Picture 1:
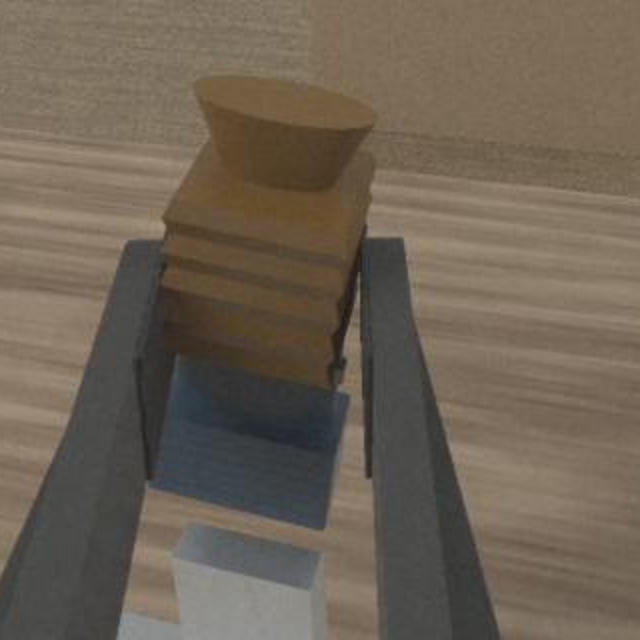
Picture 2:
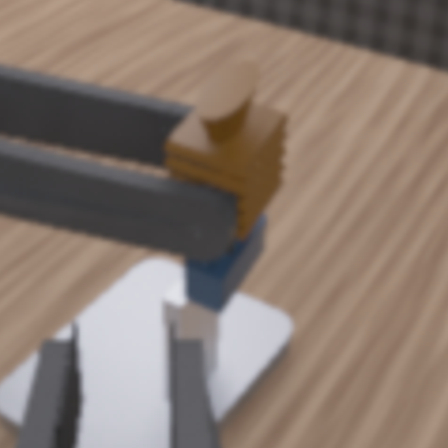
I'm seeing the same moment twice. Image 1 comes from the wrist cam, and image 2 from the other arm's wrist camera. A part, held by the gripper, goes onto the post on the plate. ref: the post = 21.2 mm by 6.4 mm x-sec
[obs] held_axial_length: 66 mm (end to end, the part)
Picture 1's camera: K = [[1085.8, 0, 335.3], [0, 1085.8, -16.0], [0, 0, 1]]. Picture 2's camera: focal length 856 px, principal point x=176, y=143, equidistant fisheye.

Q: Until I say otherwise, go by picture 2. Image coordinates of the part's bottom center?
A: x=225, y=274
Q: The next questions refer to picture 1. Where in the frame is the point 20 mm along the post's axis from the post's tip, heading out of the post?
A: x=235, y=454
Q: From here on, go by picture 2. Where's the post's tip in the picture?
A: x=192, y=281
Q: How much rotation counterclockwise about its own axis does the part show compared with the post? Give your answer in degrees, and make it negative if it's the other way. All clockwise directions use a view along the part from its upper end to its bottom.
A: +5
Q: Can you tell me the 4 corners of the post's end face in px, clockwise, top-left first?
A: x=162, y=297, x=204, y=257, x=222, y=265, x=180, y=306
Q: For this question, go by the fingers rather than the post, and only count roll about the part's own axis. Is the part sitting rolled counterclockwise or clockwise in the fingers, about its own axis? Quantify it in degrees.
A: Clockwise, 12°
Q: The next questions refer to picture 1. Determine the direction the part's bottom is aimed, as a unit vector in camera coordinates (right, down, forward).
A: [-0.11, 0.91, 0.39]
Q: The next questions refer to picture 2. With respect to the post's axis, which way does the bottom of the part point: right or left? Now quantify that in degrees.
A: Right, 1°
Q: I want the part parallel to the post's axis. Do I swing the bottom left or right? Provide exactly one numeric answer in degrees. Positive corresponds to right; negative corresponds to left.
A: -1
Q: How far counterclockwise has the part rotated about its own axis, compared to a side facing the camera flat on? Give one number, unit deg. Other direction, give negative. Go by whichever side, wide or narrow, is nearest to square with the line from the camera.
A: -27
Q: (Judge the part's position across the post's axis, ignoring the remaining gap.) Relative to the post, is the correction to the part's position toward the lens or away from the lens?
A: Away from the lens
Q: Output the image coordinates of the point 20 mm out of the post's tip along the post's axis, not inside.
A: x=193, y=226
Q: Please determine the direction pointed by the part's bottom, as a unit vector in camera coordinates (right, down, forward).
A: [0.03, 0.76, 0.66]
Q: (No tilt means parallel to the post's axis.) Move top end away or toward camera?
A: away
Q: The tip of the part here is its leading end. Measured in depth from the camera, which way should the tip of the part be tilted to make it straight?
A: Toward the camera
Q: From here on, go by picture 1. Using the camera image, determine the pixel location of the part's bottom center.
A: x=245, y=478
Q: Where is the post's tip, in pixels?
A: x=246, y=554
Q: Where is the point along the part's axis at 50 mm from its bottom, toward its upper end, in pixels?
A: x=274, y=202
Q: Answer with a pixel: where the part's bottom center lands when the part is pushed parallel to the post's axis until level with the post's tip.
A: x=247, y=500
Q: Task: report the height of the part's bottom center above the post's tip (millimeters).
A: 4.6 mm
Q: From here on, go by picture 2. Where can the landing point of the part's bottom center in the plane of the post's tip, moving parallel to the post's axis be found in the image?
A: x=224, y=286
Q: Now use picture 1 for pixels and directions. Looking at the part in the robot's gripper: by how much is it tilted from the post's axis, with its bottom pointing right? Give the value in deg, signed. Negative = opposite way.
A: -9
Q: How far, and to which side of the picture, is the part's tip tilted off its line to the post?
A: 9° to the left
